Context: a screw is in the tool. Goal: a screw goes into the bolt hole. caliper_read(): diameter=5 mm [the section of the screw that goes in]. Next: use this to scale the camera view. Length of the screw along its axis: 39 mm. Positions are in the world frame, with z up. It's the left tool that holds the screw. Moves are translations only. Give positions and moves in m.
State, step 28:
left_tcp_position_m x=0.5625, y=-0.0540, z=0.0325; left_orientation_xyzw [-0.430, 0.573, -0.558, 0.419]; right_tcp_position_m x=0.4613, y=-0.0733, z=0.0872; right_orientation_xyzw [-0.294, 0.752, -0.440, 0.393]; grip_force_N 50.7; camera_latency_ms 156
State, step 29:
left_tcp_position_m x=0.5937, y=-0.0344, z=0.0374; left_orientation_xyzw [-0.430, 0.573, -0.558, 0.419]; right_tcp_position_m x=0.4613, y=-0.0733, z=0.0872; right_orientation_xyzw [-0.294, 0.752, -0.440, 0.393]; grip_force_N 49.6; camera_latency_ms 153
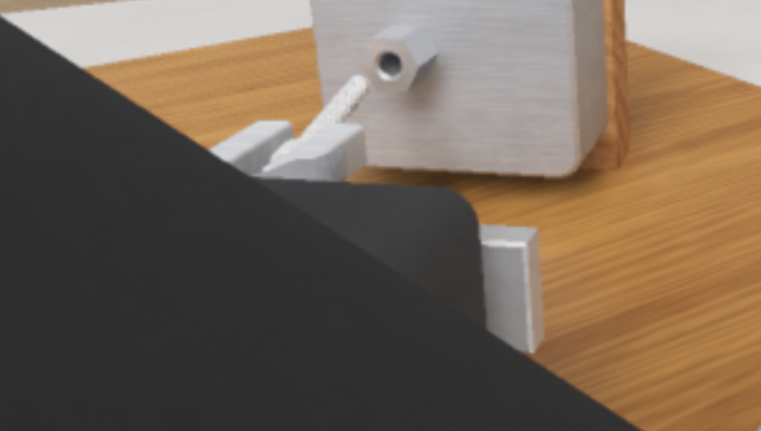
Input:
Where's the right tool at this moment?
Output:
x=0.4613, y=-0.0733, z=0.0872
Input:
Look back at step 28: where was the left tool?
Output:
x=0.5625, y=-0.0540, z=0.0325
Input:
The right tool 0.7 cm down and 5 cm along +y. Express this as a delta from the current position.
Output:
x=0.0000, y=0.0500, z=-0.0070
